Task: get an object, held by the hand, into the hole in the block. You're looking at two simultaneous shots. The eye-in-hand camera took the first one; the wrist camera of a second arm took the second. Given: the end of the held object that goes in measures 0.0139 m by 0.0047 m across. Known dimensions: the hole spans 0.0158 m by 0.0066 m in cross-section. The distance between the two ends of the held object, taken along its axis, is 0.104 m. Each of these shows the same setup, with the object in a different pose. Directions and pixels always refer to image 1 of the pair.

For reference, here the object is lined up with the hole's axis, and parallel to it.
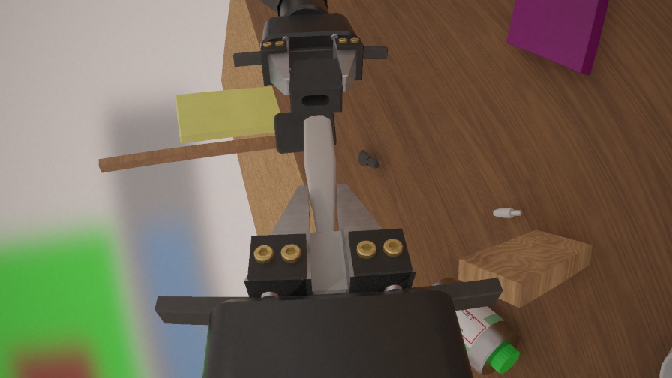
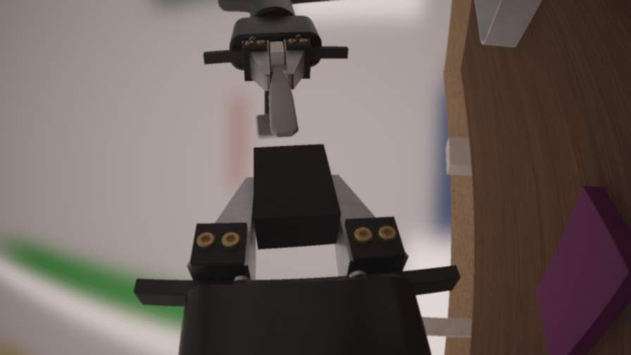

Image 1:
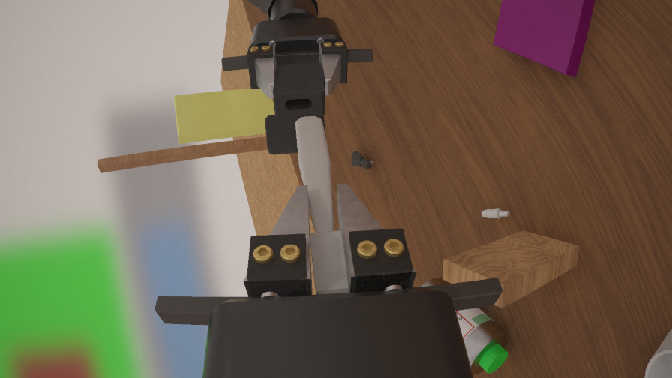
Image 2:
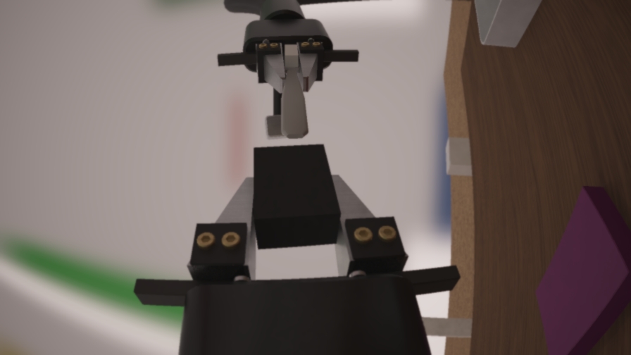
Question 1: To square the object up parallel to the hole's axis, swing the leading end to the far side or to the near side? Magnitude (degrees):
0°
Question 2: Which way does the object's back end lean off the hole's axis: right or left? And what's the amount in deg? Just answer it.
right, 3°
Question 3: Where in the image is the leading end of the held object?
(308, 118)
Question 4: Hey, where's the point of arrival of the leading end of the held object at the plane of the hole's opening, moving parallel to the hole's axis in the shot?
(307, 97)
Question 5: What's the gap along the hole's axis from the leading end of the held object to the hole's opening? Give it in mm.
23.9 mm

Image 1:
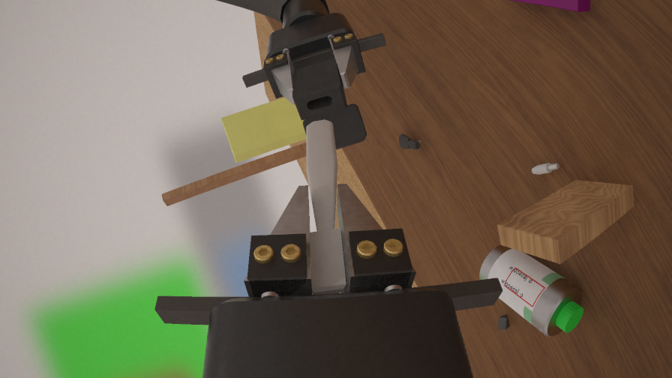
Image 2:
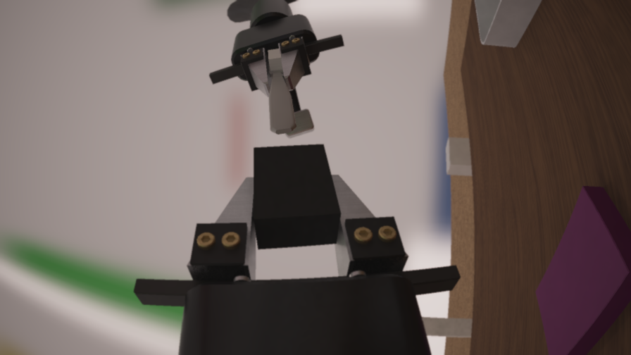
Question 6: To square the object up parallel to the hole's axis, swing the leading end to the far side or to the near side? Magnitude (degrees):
near side, 3°
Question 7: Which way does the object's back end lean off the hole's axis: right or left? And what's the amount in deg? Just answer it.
left, 1°
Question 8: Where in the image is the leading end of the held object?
(319, 122)
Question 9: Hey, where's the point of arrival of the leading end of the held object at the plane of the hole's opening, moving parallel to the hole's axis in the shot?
(317, 96)
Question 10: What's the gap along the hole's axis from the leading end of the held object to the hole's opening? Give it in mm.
29.5 mm

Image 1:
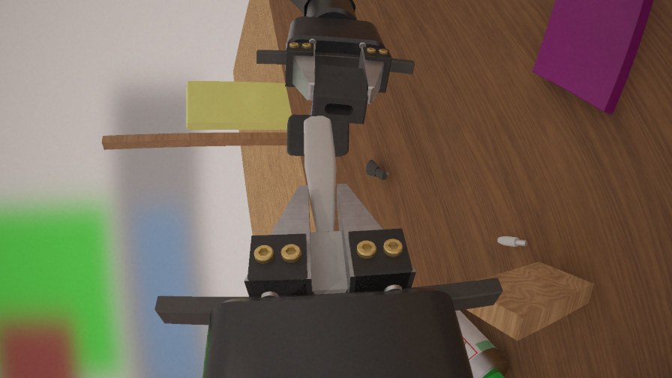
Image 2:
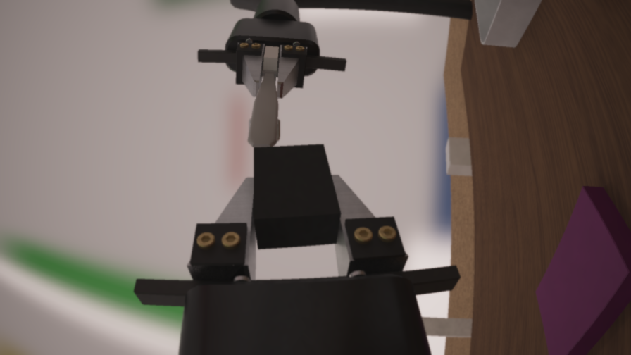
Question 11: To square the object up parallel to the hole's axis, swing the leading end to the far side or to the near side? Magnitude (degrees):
0°
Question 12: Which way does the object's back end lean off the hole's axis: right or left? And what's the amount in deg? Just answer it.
right, 4°
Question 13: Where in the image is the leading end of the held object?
(317, 118)
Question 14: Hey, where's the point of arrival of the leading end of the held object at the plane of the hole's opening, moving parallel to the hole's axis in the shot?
(317, 107)
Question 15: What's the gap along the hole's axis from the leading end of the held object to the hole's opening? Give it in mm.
11.2 mm

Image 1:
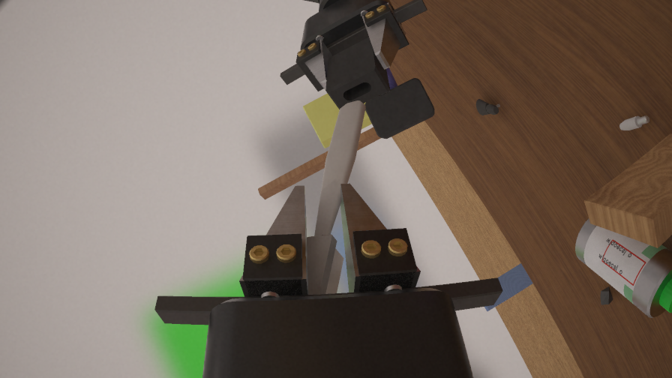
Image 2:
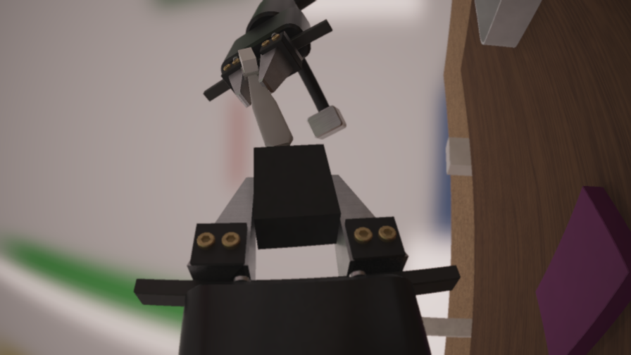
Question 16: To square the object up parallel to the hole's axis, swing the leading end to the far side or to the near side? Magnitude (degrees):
far side, 5°
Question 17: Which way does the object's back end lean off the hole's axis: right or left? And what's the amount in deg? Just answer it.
left, 9°
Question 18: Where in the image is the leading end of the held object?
(353, 103)
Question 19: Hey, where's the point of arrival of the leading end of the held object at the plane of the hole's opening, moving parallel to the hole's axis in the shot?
(353, 93)
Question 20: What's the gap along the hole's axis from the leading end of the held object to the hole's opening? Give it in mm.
10.1 mm

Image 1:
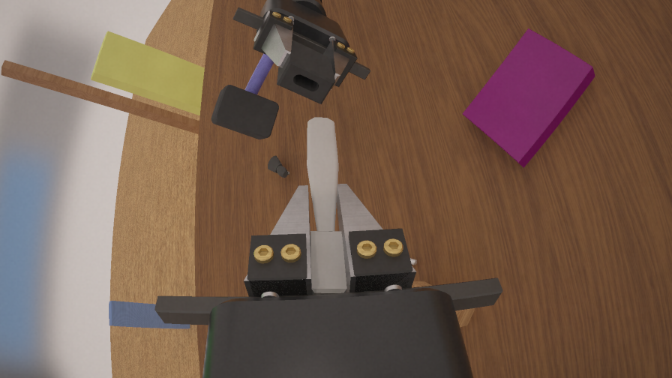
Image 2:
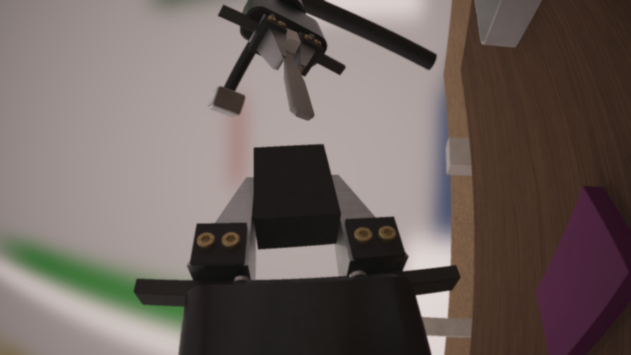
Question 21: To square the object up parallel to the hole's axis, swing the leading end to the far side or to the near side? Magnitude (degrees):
0°
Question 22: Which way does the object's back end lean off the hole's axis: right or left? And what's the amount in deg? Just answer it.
left, 2°
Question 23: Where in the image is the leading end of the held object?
(320, 119)
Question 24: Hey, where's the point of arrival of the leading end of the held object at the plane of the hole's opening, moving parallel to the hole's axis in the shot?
(317, 94)
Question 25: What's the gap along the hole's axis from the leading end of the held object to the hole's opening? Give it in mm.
29.4 mm
